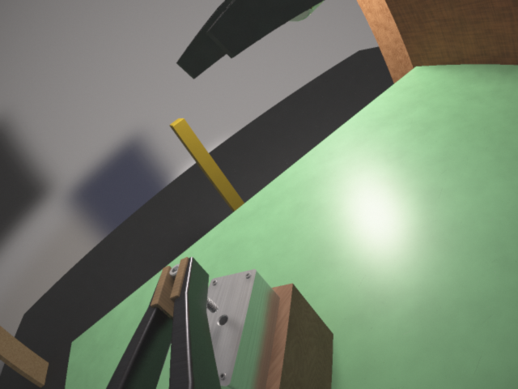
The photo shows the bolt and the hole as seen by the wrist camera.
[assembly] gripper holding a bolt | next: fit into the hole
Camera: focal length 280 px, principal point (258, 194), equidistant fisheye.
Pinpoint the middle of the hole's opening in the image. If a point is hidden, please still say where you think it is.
(222, 320)
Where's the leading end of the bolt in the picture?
(214, 309)
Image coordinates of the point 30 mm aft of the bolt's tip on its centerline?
(185, 279)
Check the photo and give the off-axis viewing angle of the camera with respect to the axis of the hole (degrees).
49°
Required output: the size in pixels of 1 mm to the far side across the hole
1.0
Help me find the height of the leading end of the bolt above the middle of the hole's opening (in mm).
7 mm
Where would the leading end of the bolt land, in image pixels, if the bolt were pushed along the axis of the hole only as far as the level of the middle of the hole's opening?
(221, 315)
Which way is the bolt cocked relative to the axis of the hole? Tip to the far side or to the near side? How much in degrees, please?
Near side, 1°
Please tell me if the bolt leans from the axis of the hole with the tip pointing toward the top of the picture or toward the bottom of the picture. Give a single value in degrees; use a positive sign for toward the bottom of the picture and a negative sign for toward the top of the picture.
2
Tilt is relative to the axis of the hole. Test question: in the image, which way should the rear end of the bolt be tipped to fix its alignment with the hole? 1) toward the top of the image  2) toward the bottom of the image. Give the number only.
2
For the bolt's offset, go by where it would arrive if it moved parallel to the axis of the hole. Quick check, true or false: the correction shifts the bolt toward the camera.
True
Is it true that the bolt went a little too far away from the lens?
Yes
